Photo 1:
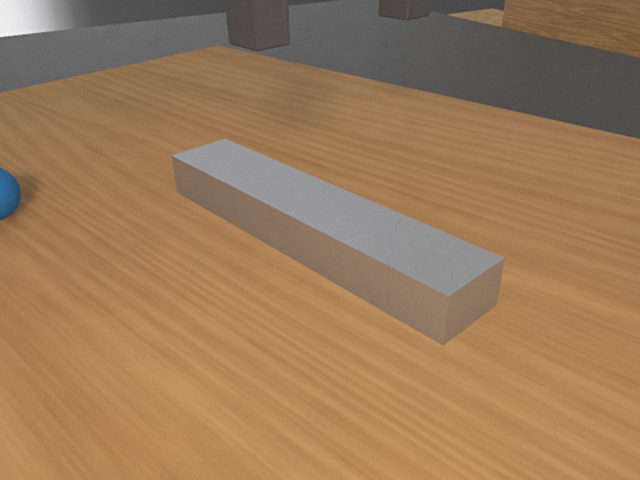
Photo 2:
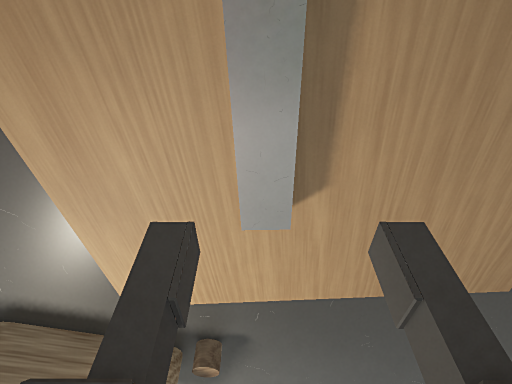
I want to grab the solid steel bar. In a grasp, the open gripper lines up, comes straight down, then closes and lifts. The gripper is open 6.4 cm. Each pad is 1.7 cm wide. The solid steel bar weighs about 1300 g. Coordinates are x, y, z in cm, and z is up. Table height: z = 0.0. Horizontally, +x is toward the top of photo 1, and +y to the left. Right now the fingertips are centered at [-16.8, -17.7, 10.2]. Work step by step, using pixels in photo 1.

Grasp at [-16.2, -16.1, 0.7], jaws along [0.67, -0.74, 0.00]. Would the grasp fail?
Open fingertips: [254, 251] and [353, 207]
Their height above the table: 0.7 cm
Way in: clear.
The fingers overlap it by 1.6 cm from their tips.
Width at the pads: 3.6 cm
Once gripped, the pads press on it head-on.
Weight: about 1300 g
Center of mass: [309, 218], 0.1 cm horizontally from the middle of where it's gripped
The pads can hold that.
Answer: No
